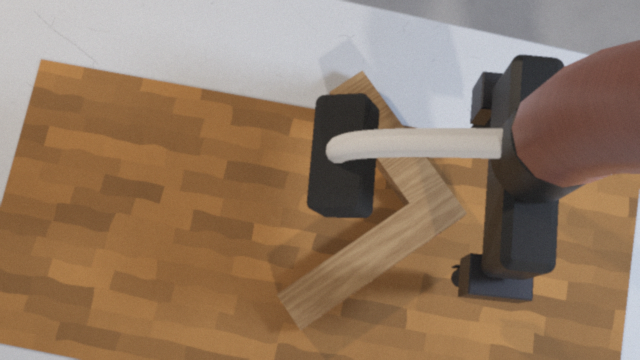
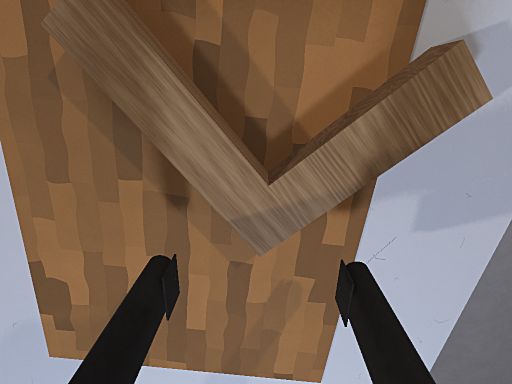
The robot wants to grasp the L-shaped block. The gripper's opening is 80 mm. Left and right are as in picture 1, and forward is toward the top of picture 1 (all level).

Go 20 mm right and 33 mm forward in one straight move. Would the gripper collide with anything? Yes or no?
No
